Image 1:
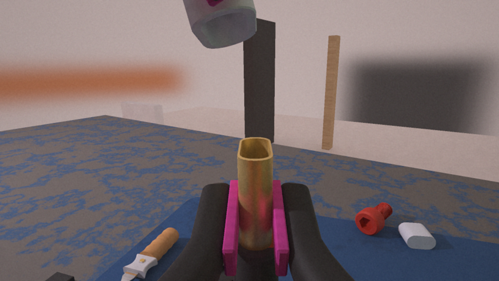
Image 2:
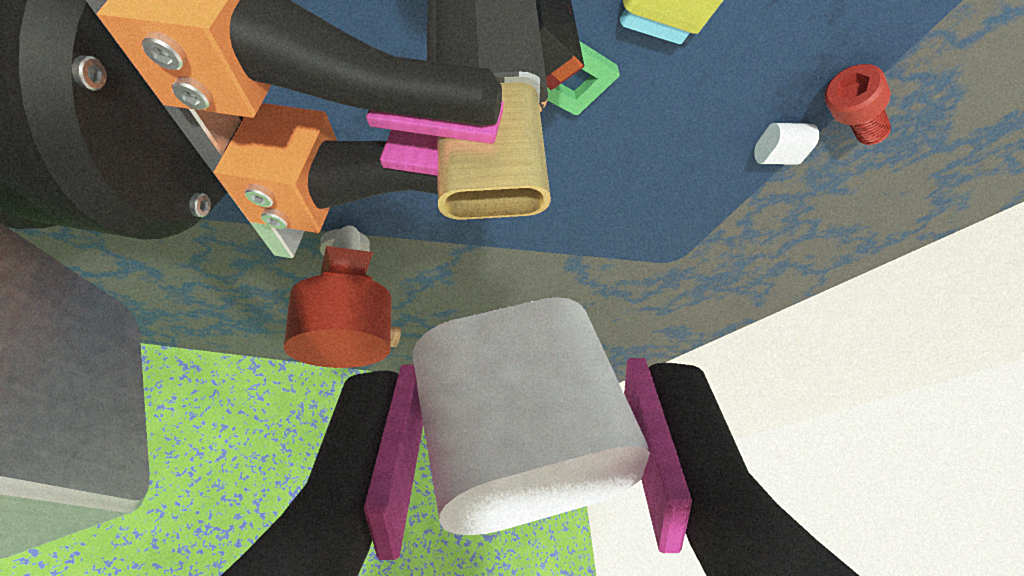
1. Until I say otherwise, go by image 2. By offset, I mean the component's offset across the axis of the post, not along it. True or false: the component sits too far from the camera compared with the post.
False
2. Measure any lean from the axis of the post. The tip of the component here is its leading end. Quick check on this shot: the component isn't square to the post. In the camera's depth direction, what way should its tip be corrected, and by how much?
Toward the camera, 16°
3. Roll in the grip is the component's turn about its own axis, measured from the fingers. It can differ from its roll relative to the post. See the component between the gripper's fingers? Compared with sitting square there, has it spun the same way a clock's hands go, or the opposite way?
It has spun the opposite way to a clock's hands, by 2°.
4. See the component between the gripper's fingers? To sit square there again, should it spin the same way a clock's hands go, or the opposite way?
It should spin the same way as a clock's hands, by 2°.
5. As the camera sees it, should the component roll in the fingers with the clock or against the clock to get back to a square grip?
with the clock
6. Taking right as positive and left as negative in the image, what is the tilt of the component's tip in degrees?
-11°
